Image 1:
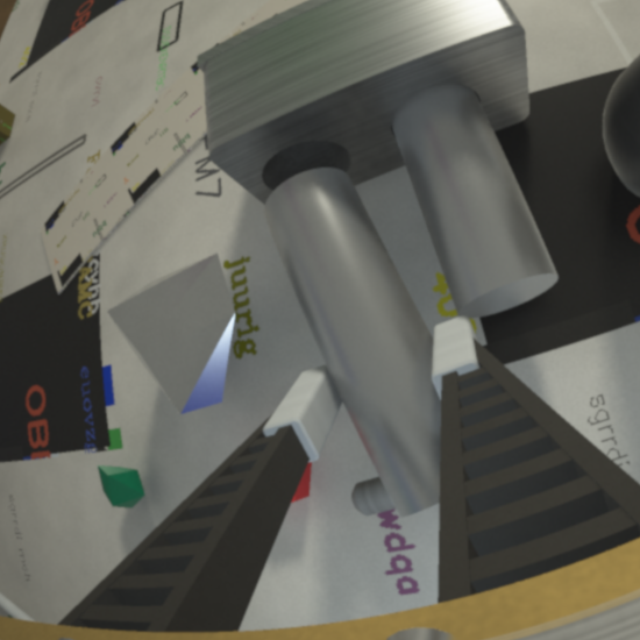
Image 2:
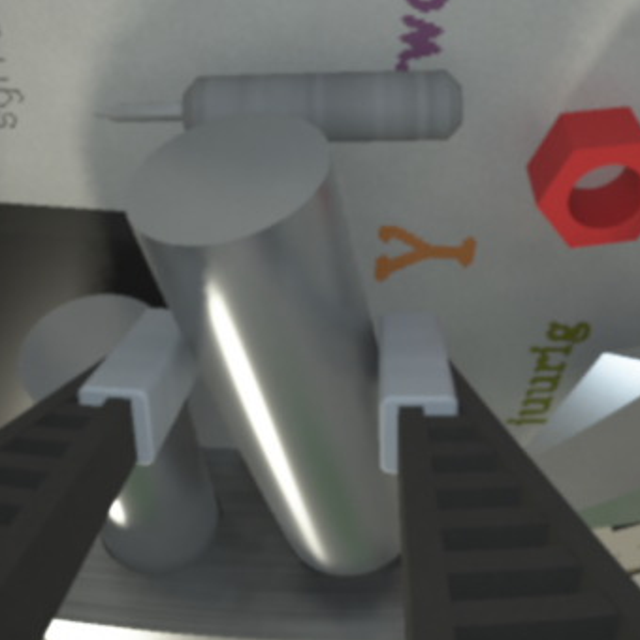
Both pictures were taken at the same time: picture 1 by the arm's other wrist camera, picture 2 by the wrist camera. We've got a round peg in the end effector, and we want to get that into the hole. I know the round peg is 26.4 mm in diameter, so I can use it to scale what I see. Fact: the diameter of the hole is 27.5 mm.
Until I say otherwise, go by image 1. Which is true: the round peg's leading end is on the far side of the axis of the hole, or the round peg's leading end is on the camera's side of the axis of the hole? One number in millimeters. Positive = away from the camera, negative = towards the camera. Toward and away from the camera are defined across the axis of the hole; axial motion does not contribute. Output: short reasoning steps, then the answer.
Image 1: tip at (308, 199), hole at (306, 169)
Image 2: tip at (351, 515), hole at (351, 526)
Let g be the gap along the axis, d the offset away from image 1's camera, and s the offset to the right in image 1
s ≈ -1.5 mm
In image 1 it looks 8.3 mm out along the axis: 0.83 g + 0.56 d = 8.3
In image 2 it looks 2.1 mm out along the axis: 0.47 g + 0.83 d + 0.31 s = 2.1
Solving: g = 12.8 mm, d = -4.2 mm
So: -4.2
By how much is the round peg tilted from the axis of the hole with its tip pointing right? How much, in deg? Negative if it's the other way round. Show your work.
Tip at (308, 199)
50 mm back along its center line: (383, 360)
If it were straight, that would be at (353, 373)
The difference has a component of 31.9 px right
At about 4.09 px/mm, that's 31.9 / 4.09 = 7.8 mm
Its rear end leans asin(7.8 / 50) = 9° that way, so its tip points left
So: -9
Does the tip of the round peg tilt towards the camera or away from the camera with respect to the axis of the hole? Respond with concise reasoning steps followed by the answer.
If it were straight, the round peg would be seen about 60° from end-on
It's seen about 57° from end-on
Its rear end leans 60 - 57 = 3° towards the camera, so its tip points away from the camera
So: Away
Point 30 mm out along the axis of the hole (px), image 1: (328, 258)
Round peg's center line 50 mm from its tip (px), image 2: (290, 358)
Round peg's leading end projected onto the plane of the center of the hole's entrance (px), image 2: (352, 543)
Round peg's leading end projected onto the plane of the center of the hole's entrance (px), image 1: (300, 163)
